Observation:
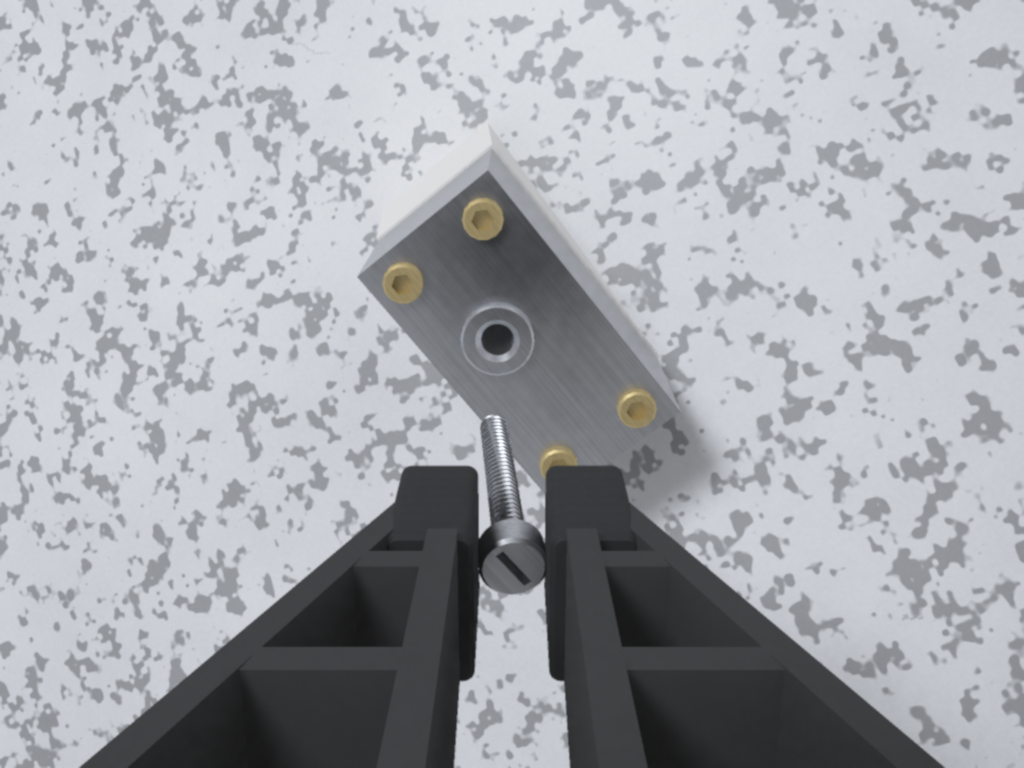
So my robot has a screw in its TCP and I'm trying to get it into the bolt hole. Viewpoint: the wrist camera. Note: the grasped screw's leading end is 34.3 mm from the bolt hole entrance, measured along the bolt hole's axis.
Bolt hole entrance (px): x=497, y=341
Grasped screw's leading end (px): x=494, y=426
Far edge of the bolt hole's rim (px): x=496, y=357
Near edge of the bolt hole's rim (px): x=498, y=325
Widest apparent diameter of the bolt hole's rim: 33 px
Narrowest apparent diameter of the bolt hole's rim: 32 px
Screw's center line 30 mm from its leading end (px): x=511, y=554
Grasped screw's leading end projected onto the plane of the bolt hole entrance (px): x=497, y=352

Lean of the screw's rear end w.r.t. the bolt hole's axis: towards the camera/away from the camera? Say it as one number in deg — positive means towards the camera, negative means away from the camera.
-7

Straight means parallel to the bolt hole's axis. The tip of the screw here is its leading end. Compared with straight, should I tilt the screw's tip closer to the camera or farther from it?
Farther from the camera.

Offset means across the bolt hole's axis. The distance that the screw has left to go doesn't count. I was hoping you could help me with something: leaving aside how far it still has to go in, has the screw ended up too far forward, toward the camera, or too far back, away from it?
back

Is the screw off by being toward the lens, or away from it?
Away from the lens, 1.9 mm.

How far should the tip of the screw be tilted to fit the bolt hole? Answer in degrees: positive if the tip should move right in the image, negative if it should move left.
+5°
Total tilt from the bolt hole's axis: 8 degrees
